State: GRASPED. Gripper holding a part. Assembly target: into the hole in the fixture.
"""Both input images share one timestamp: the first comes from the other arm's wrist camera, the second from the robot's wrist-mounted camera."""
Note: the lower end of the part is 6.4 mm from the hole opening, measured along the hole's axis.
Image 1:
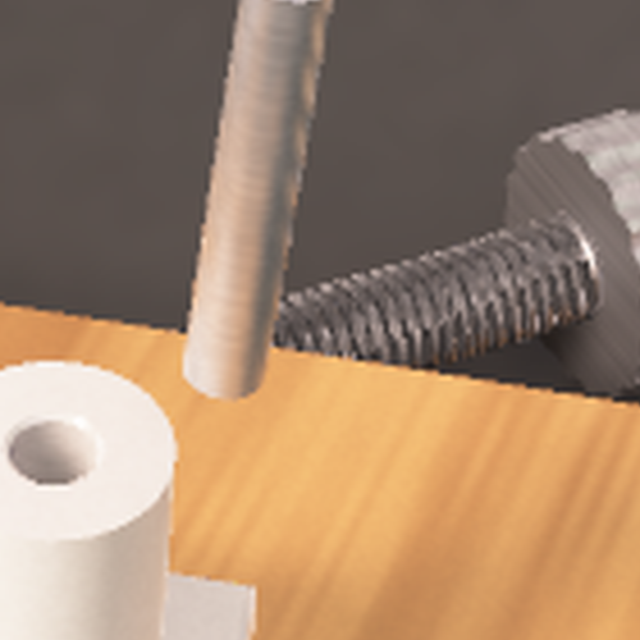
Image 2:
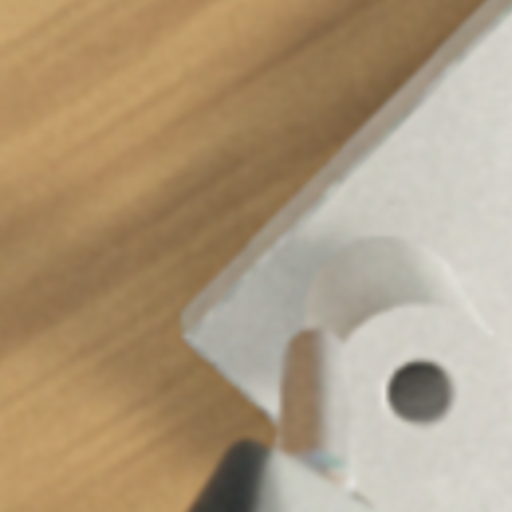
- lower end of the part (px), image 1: [222, 376]
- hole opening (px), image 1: [53, 448]
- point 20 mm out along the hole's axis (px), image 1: [60, 238]
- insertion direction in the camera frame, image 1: [-0.08, 0.79, 0.61]
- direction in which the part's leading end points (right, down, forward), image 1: [-0.14, 0.81, 0.57]
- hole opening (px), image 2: [419, 393]
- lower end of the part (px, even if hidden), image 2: [314, 358]
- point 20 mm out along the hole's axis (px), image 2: [450, 463]
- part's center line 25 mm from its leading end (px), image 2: [314, 447]
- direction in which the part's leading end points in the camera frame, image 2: [0.00, -0.18, 0.98]
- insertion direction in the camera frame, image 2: [-0.08, -0.18, 0.98]
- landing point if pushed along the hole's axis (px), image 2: [309, 339]
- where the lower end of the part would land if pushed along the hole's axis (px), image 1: [217, 440]

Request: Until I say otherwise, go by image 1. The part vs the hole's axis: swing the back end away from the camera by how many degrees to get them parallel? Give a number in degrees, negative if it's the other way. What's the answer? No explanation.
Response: -3

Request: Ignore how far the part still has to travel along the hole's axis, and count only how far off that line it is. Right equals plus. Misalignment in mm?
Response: 12 mm

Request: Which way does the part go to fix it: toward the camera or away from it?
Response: Toward the camera, 2 mm.

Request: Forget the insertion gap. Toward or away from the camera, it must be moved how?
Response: Toward the camera

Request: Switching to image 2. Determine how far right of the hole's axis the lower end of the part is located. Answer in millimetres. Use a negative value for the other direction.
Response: -8
